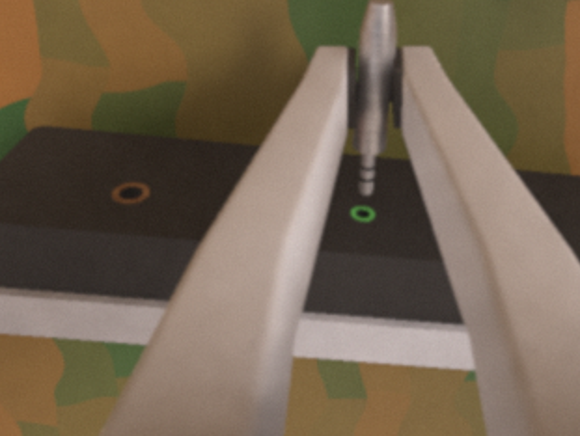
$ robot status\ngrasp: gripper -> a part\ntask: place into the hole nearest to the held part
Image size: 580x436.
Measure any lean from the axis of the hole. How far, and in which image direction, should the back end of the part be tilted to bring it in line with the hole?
2° to the right
